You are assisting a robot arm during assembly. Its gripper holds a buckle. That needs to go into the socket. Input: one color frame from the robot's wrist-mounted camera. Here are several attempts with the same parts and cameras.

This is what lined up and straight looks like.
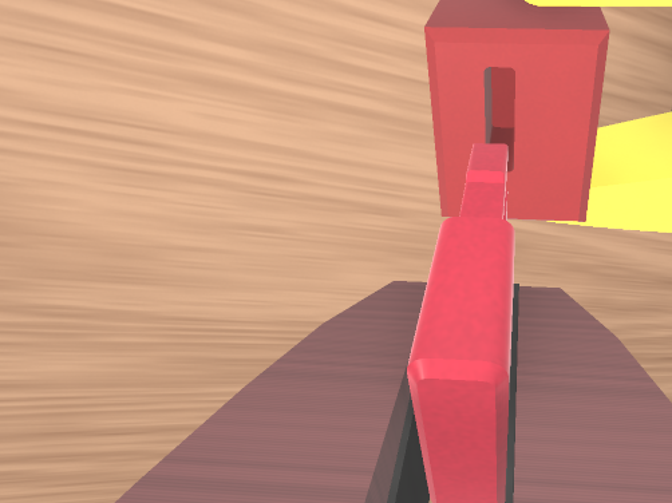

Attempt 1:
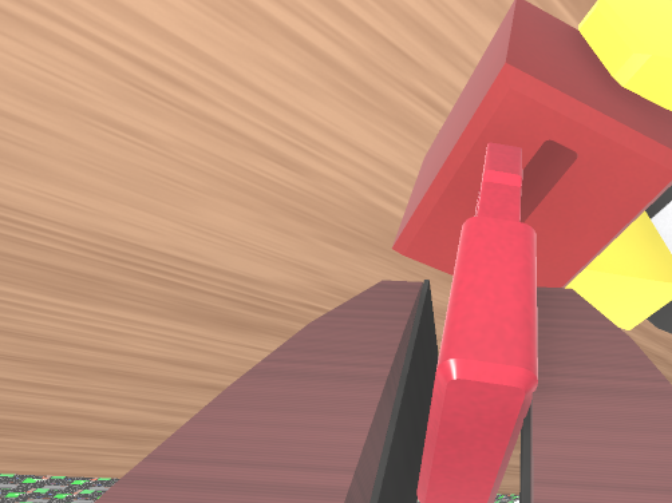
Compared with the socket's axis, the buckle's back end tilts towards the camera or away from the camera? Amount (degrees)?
towards, 2.9°
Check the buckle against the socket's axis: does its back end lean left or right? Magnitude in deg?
right, 1.5°
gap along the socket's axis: 3.5 mm

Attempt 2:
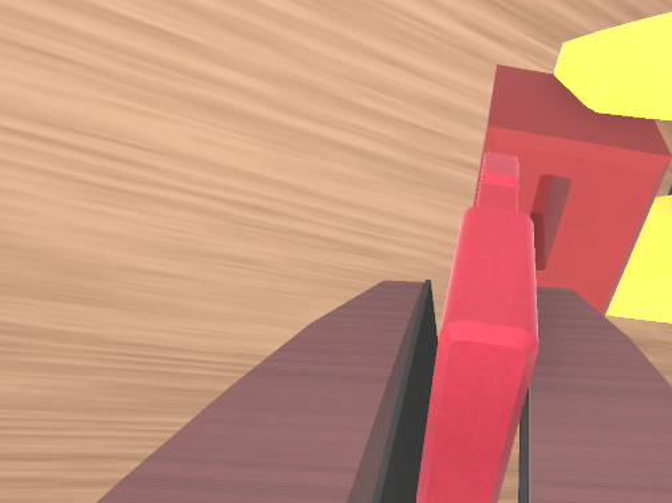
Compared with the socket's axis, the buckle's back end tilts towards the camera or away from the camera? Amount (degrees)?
towards, 5.5°
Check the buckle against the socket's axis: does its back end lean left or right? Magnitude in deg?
right, 0.8°
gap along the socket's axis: 11.6 mm

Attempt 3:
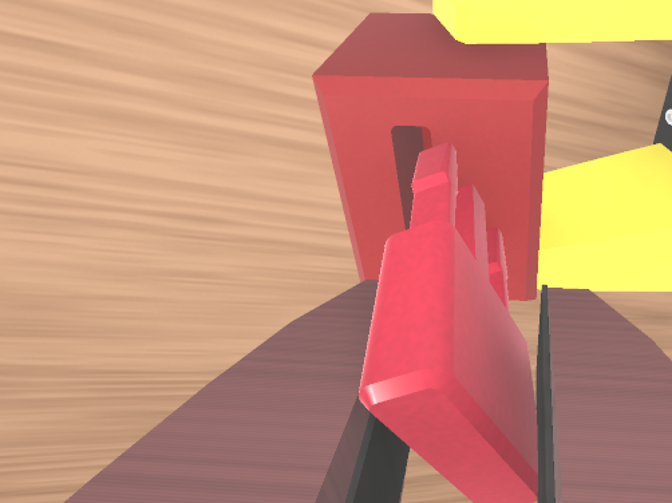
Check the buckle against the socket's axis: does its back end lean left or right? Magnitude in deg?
right, 7.5°
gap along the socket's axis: 1.1 mm

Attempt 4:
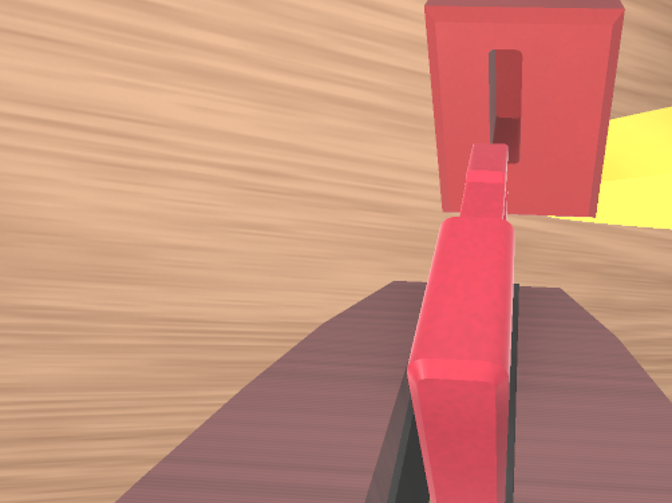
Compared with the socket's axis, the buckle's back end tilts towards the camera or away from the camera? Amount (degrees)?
0.0°
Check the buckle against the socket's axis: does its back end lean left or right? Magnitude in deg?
0.0°
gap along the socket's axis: 19.0 mm

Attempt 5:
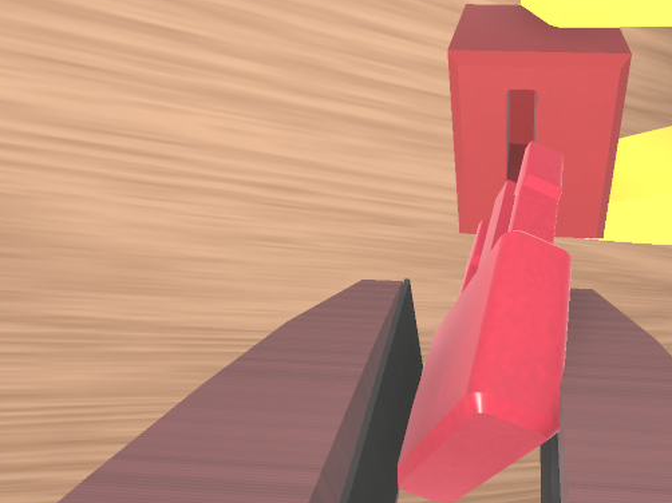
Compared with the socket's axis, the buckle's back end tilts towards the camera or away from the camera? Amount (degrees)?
away, 5.2°
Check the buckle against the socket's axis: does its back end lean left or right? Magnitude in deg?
left, 6.9°
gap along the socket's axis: 22.4 mm
